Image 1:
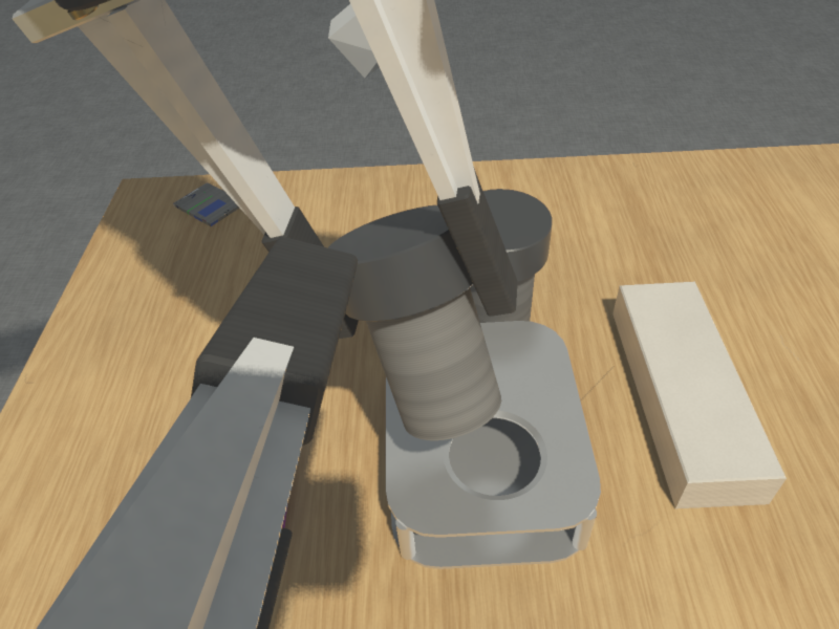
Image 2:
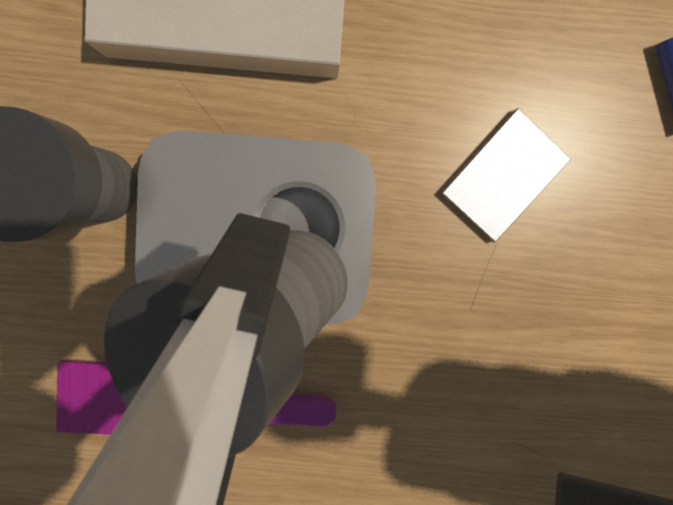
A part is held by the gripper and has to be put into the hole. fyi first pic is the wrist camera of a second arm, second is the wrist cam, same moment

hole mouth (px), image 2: [299, 228]
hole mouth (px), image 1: [494, 452]
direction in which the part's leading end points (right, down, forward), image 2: [0.35, -0.28, 0.89]
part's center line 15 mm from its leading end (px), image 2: [278, 295]
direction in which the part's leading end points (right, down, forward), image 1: [0.29, 0.88, 0.38]
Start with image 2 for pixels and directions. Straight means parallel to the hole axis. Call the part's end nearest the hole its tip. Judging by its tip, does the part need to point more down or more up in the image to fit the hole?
down
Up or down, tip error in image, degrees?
Up 12°
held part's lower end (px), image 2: [301, 277]
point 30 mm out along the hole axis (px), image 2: [294, 231]
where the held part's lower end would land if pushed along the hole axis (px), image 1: [453, 462]
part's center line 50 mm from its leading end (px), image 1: [401, 253]
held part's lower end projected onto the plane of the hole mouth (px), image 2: [304, 265]
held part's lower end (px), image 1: [451, 409]
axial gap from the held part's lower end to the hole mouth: 29.6 mm
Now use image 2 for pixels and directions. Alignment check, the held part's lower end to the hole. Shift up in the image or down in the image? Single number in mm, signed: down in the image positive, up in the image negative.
-14.1
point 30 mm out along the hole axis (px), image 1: [498, 397]
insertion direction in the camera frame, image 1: [0.05, 0.69, 0.72]
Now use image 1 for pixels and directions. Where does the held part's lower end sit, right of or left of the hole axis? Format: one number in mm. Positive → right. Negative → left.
-13.5
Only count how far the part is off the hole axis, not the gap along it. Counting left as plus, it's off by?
13.5 mm
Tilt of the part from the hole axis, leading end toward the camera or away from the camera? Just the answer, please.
toward
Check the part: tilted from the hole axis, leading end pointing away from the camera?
no
